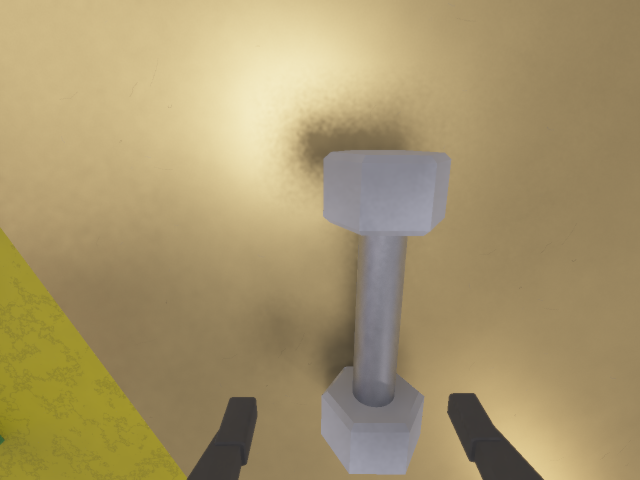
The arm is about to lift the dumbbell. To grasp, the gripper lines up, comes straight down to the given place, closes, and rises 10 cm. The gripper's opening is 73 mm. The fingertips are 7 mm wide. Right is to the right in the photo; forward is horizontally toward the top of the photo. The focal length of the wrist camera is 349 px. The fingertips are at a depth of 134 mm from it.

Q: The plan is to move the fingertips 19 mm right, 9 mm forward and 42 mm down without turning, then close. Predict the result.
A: The fingers miss it, and close on air.
